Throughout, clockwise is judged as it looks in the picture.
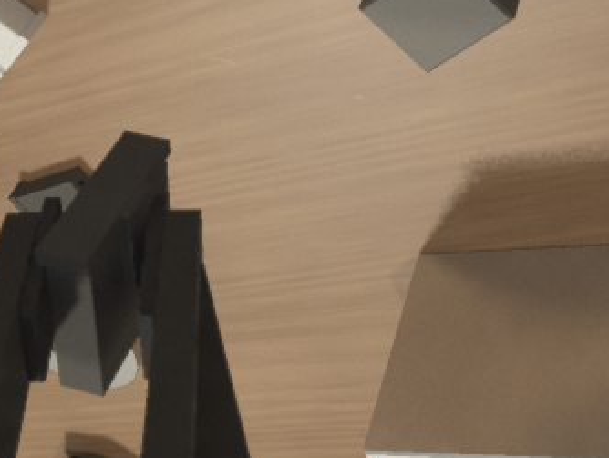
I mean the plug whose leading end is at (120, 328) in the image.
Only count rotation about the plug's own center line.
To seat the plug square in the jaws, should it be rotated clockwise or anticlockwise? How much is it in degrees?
20° anticlockwise

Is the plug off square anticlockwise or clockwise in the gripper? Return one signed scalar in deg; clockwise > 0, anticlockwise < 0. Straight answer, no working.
+20
